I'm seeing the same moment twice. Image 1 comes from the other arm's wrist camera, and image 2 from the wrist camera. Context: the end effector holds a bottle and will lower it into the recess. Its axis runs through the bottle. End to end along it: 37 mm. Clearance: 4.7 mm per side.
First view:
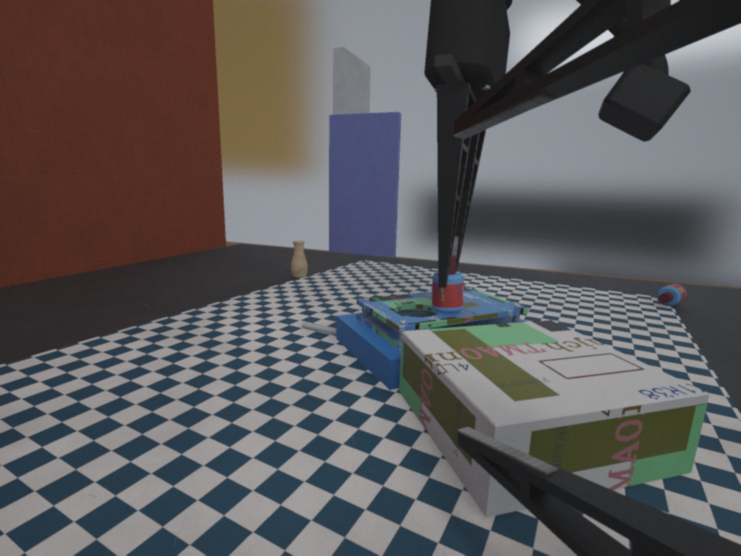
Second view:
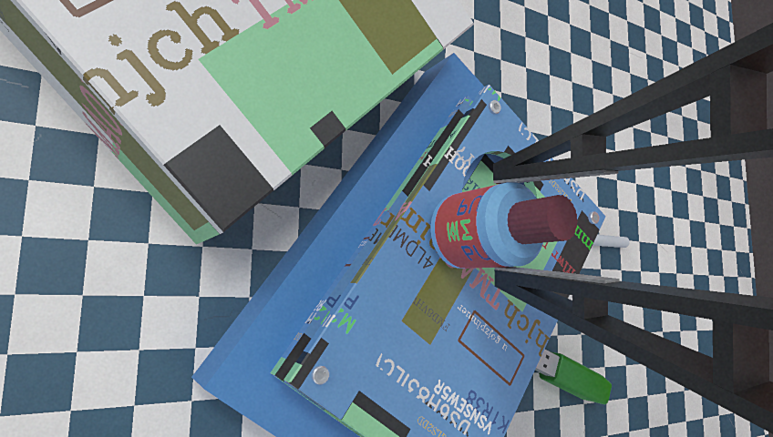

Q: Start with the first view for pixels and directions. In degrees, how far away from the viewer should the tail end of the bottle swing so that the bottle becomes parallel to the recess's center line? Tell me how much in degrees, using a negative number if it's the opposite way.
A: -1
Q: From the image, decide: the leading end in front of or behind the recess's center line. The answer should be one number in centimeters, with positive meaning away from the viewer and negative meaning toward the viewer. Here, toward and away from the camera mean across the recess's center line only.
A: 0.5
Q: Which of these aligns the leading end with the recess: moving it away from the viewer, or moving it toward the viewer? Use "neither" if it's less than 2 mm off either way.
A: toward
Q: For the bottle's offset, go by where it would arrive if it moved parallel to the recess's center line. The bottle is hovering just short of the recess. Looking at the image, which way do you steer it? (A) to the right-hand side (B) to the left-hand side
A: B
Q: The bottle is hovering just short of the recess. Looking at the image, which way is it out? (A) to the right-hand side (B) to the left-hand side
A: A
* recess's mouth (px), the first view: [416, 310]
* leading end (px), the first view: [447, 309]
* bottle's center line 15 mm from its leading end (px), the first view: [447, 288]
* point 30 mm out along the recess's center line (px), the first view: [418, 267]
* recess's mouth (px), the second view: [501, 199]
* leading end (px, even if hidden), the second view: [455, 231]
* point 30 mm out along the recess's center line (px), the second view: [580, 181]
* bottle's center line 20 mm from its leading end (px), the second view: [506, 225]
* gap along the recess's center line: 0.1 cm
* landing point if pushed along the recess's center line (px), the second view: [454, 231]
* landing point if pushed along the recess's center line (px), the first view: [447, 310]
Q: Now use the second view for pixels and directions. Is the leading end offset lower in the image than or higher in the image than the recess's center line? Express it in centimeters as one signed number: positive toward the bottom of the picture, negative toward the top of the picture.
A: 0.7
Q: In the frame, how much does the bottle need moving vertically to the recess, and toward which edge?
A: 7 mm, toward the top edge
